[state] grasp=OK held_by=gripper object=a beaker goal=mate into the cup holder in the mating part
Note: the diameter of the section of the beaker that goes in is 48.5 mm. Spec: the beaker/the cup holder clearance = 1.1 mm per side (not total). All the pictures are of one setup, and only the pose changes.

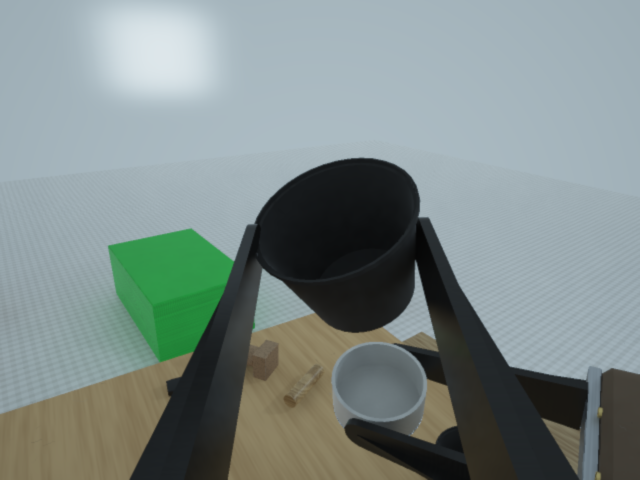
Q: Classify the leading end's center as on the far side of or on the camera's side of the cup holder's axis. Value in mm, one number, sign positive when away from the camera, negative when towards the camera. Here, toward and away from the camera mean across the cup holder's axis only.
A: -6
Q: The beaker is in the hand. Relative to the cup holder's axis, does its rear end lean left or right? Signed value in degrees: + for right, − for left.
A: -14
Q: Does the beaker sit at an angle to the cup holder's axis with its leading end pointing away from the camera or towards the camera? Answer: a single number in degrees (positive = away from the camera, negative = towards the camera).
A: 11
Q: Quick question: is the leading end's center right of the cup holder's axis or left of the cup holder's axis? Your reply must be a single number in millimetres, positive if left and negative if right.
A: 9
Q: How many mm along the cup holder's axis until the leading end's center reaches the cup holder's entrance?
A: 75 mm

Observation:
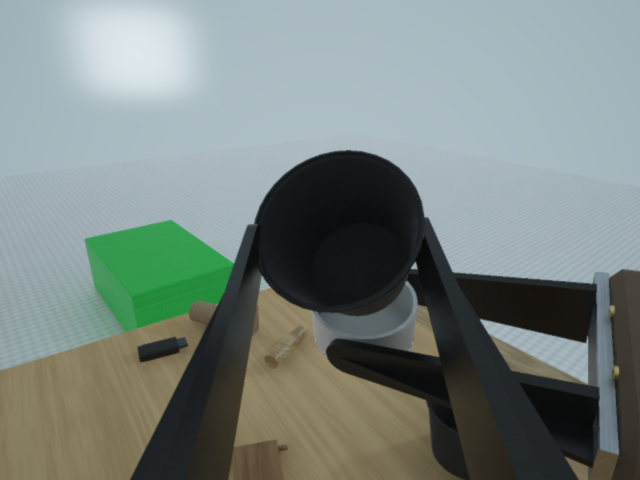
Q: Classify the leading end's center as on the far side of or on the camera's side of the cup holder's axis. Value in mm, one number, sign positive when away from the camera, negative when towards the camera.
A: 0
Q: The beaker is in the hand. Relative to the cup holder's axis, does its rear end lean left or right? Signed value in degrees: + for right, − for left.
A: -11
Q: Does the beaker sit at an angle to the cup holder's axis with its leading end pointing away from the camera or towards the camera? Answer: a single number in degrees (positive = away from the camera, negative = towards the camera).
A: 31
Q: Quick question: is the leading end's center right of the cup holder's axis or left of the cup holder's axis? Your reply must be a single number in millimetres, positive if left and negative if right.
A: 3
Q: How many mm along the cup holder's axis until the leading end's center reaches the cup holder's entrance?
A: 21 mm

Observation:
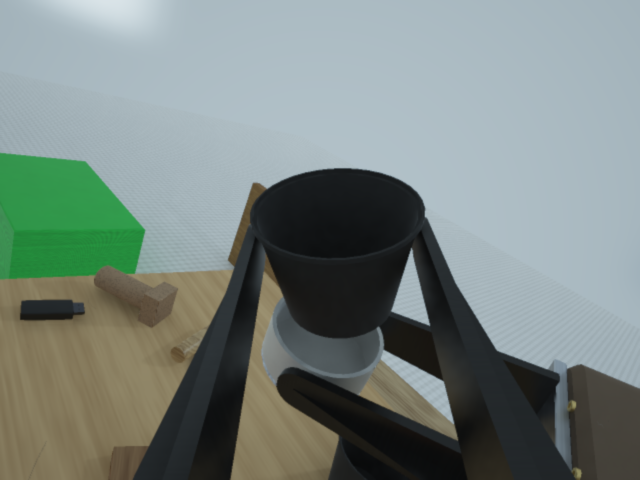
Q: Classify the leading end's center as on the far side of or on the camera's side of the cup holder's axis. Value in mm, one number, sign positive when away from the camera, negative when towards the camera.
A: 5
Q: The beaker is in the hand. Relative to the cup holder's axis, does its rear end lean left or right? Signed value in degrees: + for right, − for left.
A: -19
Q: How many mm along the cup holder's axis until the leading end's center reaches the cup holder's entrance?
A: 15 mm

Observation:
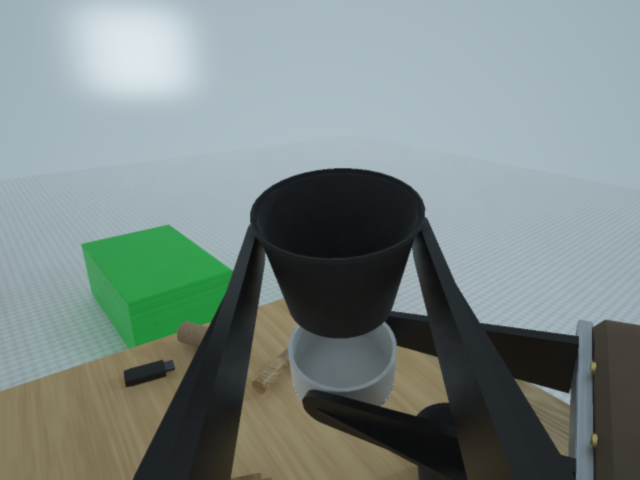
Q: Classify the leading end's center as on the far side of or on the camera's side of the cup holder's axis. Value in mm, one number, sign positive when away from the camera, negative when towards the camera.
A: 0
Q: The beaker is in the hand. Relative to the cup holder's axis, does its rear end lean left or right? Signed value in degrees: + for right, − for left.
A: 0
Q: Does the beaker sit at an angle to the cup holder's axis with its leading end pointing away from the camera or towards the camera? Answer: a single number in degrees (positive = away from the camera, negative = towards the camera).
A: 0
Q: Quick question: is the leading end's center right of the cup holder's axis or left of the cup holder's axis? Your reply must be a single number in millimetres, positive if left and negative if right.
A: 0
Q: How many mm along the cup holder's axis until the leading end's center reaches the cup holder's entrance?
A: 32 mm

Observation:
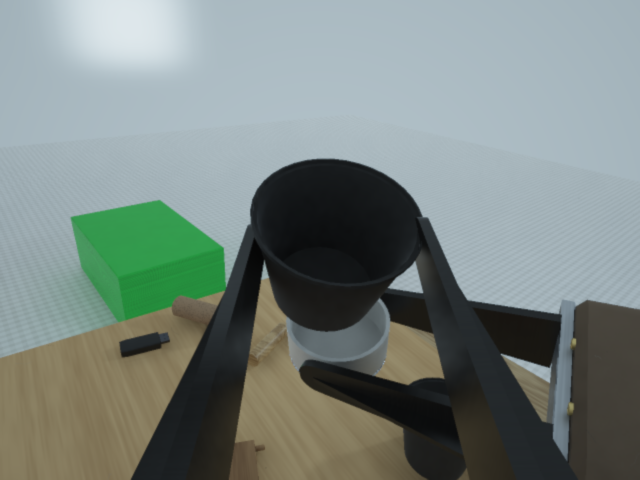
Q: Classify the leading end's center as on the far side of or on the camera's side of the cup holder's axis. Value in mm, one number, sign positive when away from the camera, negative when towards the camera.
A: -5
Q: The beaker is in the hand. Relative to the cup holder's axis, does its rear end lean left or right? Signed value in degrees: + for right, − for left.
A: 8
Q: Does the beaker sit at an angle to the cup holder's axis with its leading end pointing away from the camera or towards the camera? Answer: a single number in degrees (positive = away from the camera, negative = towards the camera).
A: 11
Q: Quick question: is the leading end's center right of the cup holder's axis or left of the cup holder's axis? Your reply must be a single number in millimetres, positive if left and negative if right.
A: 7
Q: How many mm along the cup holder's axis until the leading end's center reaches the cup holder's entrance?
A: 29 mm

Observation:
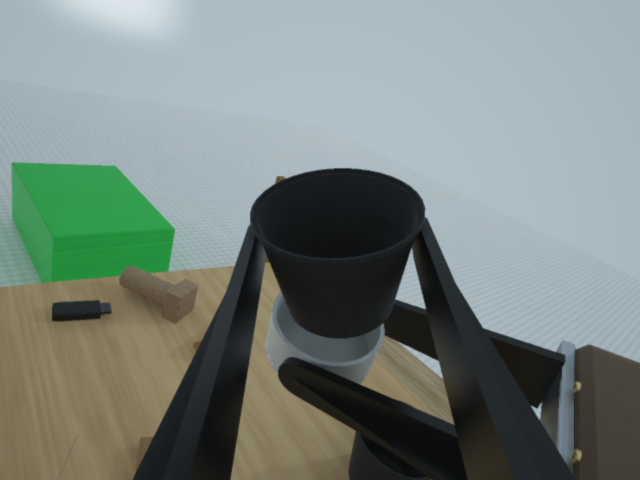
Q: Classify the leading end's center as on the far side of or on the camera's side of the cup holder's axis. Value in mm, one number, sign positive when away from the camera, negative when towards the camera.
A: 1
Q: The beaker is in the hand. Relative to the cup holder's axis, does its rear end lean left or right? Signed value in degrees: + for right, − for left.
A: -15
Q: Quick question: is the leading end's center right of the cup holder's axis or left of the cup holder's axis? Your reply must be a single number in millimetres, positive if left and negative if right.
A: -2
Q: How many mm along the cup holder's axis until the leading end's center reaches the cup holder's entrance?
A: 13 mm

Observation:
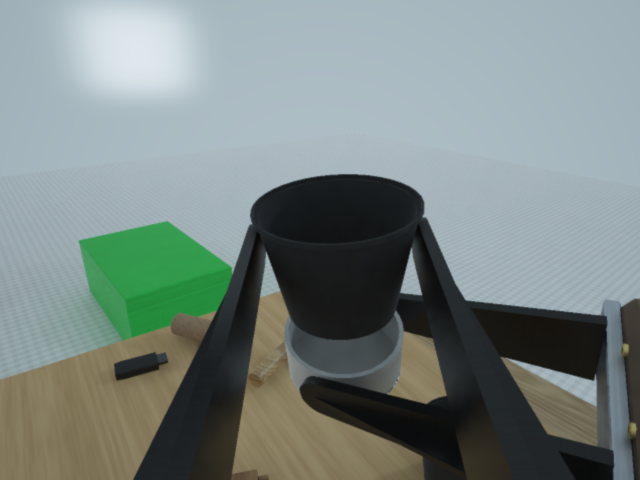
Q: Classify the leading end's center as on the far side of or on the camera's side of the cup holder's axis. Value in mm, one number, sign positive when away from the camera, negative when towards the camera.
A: 4
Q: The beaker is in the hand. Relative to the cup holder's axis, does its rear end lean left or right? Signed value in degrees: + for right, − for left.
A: -1
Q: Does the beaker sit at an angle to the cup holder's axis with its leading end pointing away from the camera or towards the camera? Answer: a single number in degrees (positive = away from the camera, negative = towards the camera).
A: -7
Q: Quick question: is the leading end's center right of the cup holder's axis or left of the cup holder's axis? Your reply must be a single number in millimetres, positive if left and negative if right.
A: 0
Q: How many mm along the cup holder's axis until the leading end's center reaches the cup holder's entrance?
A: 12 mm
